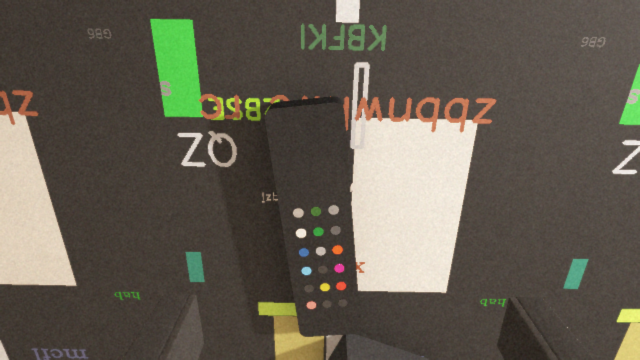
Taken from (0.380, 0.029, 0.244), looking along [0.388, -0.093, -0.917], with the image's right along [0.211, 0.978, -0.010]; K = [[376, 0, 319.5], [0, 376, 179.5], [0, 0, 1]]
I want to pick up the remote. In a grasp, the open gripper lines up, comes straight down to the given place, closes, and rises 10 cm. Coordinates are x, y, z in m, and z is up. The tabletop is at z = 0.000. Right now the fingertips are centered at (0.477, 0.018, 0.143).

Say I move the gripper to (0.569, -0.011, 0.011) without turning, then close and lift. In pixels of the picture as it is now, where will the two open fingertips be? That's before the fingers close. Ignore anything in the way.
(255, 288) and (391, 289)

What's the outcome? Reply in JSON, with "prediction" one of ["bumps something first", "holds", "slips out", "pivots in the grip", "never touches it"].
{"prediction": "holds"}

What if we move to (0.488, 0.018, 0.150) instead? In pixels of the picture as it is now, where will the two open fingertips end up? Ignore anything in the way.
(205, 356) and (511, 358)

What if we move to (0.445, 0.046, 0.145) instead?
(251, 230) and (598, 233)

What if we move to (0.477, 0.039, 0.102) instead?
(273, 243) and (509, 245)
